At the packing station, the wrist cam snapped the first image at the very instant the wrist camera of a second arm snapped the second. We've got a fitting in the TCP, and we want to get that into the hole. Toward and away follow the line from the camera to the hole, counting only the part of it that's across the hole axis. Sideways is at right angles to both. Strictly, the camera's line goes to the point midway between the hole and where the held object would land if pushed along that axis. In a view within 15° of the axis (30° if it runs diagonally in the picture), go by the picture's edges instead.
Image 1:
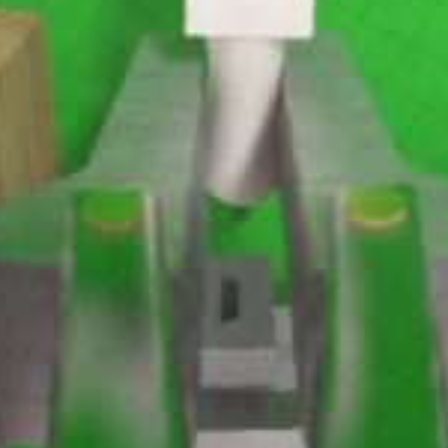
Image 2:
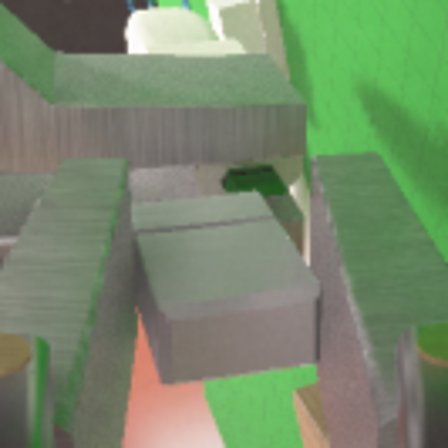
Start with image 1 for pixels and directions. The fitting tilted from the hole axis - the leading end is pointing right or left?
left
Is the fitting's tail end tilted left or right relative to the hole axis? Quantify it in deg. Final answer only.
2 degrees right
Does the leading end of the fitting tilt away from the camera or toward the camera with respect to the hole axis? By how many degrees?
0 degrees
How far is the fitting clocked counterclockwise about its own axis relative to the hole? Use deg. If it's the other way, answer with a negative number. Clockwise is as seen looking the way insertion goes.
0
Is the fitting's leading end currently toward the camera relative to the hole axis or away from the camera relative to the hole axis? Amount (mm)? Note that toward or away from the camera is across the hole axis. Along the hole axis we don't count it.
10.0 mm away
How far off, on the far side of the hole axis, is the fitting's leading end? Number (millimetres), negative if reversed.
10.0
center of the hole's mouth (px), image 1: [229, 299]
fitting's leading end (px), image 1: [240, 204]
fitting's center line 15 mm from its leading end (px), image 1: [244, 103]
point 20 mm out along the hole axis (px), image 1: [225, 166]
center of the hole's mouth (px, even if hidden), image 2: [193, 234]
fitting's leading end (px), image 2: [261, 191]
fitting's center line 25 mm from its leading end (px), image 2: [216, 118]
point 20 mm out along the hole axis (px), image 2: [164, 170]
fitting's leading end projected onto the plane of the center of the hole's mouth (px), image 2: [276, 213]
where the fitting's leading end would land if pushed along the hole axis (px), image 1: [241, 245]
